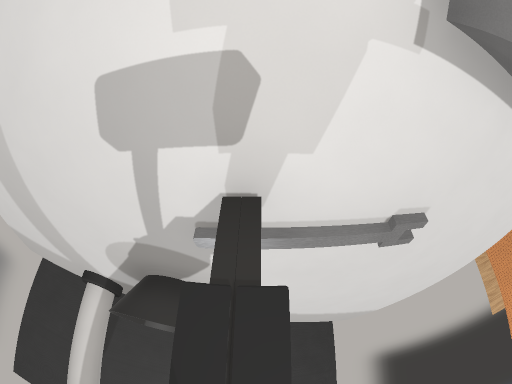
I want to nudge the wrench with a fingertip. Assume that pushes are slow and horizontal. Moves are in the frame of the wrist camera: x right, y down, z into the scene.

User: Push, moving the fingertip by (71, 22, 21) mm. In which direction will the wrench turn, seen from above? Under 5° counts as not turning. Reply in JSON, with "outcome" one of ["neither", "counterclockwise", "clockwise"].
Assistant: {"outcome": "neither"}

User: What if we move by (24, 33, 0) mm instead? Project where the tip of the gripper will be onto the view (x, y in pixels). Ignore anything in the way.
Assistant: (283, 262)
